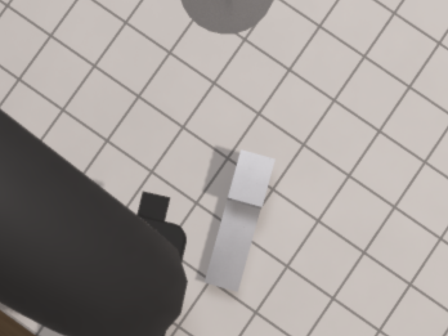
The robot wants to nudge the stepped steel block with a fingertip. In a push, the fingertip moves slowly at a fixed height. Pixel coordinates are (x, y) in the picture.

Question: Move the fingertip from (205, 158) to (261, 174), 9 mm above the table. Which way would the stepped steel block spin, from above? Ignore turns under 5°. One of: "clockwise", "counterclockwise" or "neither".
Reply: clockwise
